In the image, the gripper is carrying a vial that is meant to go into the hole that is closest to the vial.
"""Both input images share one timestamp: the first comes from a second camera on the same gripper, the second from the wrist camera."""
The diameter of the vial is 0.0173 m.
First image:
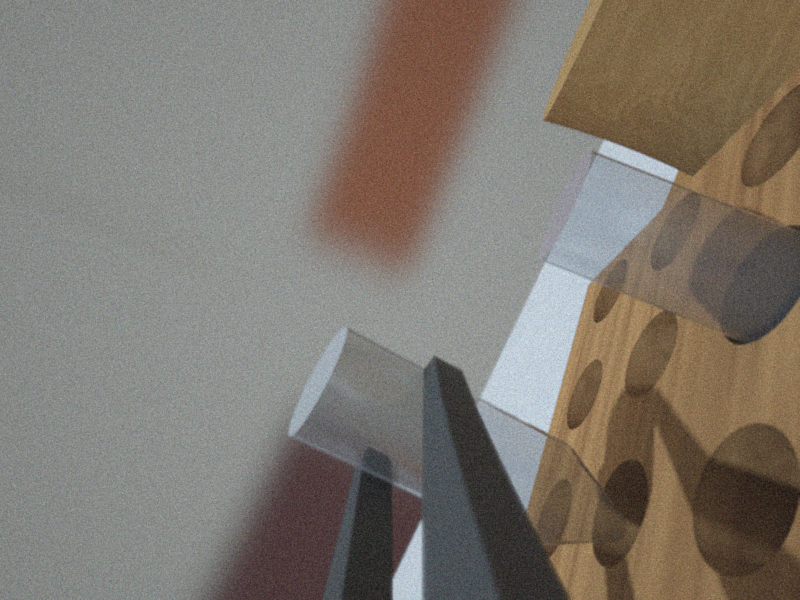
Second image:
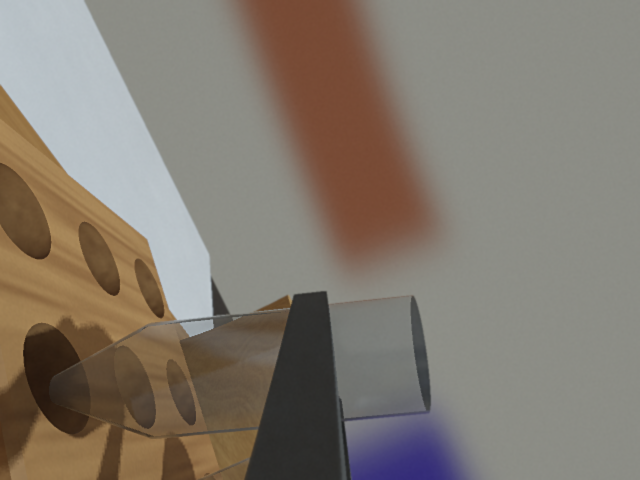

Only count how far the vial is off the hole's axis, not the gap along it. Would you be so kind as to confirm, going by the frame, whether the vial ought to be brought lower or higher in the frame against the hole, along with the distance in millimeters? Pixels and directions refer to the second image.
Higher, 1.6 mm

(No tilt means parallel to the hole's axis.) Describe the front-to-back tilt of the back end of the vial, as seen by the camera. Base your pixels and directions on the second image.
Leaning toward the camera

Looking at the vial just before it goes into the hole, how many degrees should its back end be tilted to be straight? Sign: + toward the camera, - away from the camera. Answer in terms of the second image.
-5°

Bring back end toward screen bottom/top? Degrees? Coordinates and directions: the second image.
Toward screen top, 16°

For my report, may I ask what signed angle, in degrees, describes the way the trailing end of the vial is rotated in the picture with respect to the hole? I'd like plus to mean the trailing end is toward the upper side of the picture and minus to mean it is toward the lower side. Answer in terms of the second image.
-16°

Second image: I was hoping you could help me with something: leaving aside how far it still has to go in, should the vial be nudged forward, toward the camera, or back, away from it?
back
